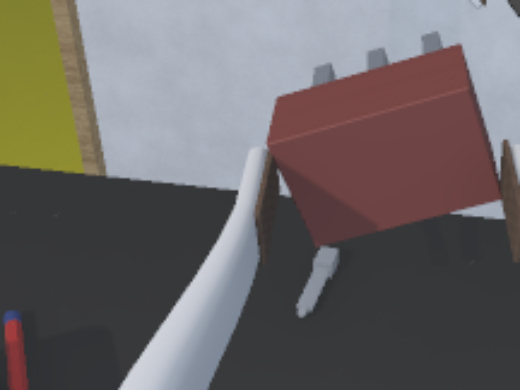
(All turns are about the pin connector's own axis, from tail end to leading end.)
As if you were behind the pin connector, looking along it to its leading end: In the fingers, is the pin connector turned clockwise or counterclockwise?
counterclockwise
